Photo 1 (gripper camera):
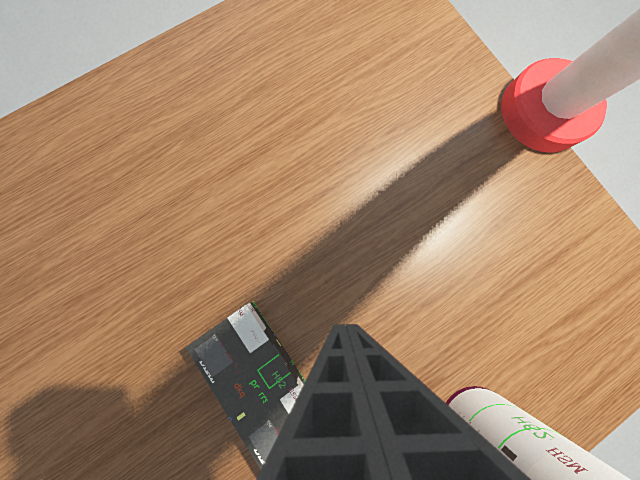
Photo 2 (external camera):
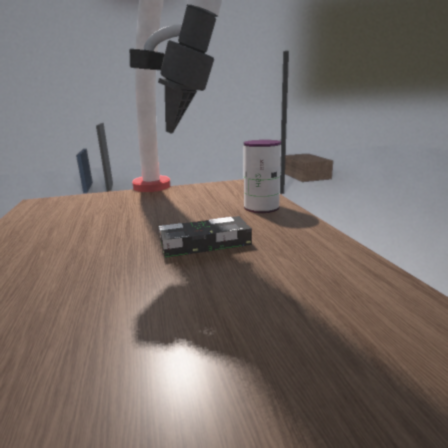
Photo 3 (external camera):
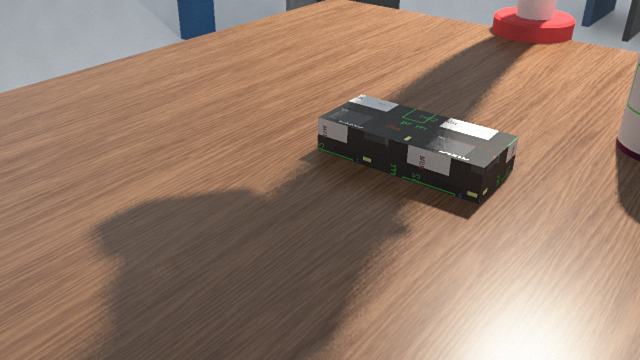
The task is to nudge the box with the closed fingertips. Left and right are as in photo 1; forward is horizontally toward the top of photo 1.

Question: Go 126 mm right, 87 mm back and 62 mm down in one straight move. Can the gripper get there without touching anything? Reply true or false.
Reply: false
